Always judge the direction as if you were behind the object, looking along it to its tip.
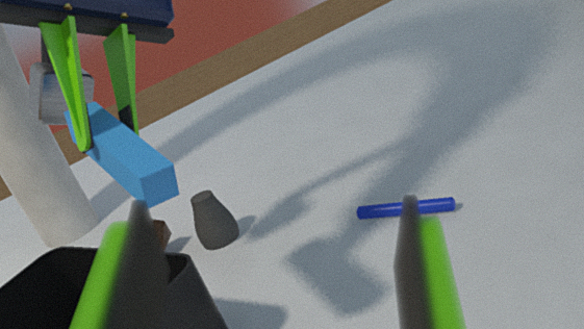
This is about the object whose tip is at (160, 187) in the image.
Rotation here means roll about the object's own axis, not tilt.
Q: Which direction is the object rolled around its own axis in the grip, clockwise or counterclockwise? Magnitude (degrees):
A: clockwise, 22°
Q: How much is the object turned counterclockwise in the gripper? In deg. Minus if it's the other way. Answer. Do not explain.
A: -22
